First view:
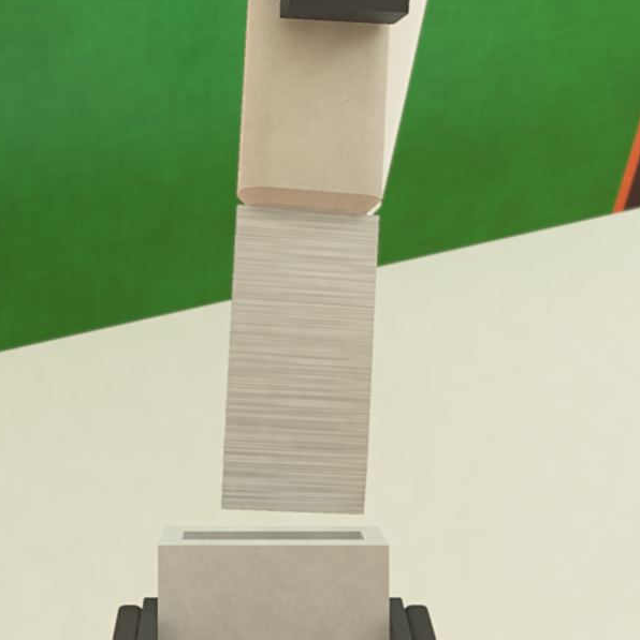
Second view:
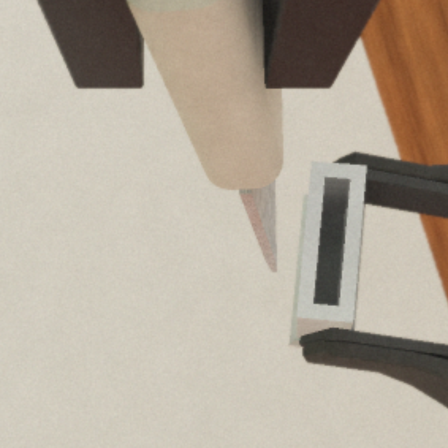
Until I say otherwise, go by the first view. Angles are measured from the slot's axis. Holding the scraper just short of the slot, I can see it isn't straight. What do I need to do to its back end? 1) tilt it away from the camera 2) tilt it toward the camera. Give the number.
2
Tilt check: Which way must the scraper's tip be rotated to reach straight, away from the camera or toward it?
The tip must be rotated 5° away from the camera.
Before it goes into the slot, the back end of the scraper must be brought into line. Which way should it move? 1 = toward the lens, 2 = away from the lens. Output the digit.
1
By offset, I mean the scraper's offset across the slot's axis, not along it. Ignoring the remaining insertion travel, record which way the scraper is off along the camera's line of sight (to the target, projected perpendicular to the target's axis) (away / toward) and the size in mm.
Away, 11.4 mm
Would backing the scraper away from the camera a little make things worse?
Yes
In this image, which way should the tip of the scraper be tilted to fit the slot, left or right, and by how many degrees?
Right, 3 degrees
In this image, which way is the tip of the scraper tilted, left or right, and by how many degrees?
Left, 3 degrees
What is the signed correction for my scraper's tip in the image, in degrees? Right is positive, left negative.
3°
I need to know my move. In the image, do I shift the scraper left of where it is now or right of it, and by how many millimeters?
Left of it, 2.9 mm
